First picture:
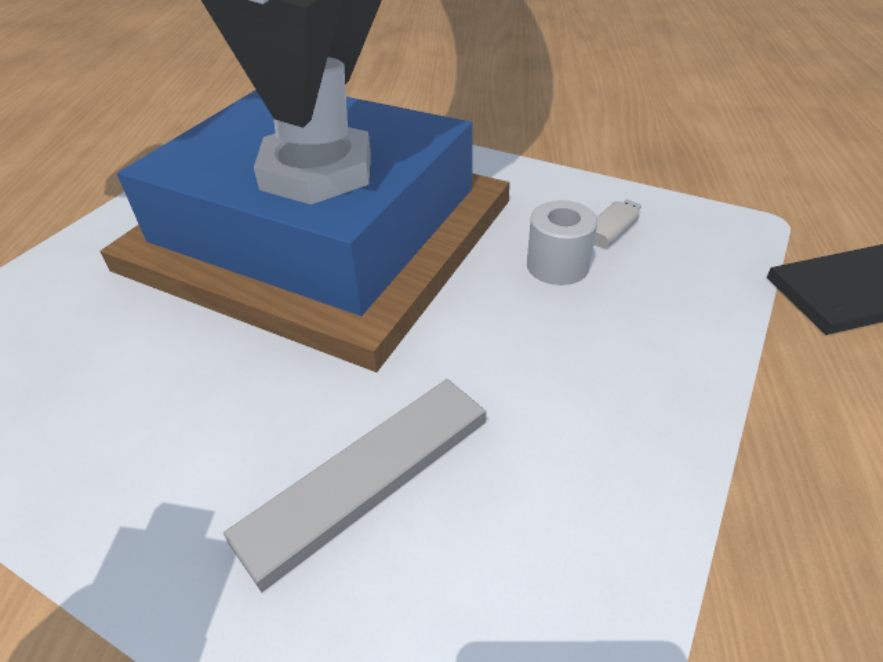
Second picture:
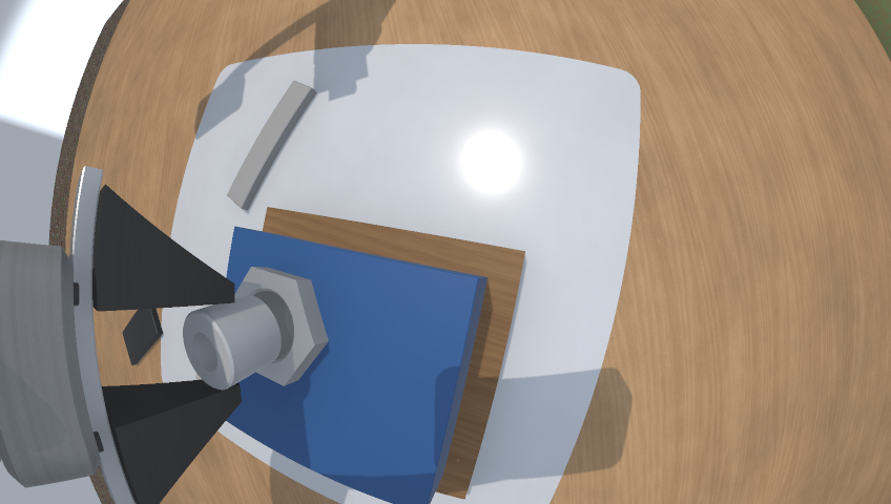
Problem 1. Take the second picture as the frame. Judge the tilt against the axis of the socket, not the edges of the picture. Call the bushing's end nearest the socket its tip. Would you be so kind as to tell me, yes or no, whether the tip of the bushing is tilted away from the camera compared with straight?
No

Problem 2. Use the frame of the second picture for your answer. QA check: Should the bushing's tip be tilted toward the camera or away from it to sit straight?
The tip should be tilted 2° away from the camera.

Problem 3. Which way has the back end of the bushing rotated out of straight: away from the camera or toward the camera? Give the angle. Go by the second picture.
Away from the camera, 2°

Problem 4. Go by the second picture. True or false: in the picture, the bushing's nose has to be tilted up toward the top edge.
False

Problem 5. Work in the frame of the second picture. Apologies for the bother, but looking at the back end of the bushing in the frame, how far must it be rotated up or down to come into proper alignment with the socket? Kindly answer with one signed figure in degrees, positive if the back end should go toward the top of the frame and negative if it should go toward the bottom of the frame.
+10°

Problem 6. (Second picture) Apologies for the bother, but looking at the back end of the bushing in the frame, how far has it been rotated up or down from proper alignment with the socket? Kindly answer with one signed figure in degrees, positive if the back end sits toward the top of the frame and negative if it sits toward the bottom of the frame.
-10°

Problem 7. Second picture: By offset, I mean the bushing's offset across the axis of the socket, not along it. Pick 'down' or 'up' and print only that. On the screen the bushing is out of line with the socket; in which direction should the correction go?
up
